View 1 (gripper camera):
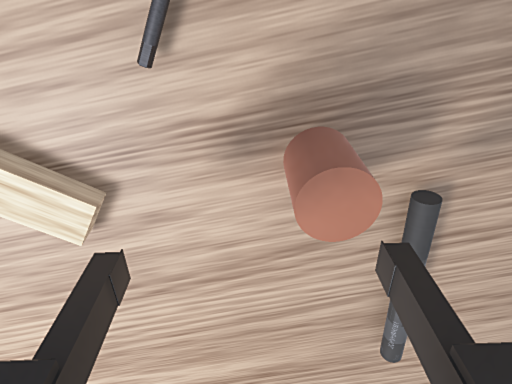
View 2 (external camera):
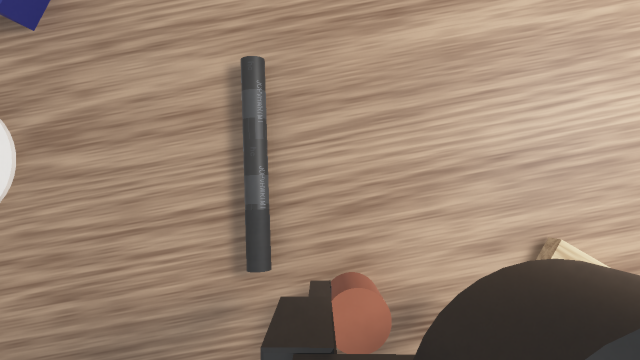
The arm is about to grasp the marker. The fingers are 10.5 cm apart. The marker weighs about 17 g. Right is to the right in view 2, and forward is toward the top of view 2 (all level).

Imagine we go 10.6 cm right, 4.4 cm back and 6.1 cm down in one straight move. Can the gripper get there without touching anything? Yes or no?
No
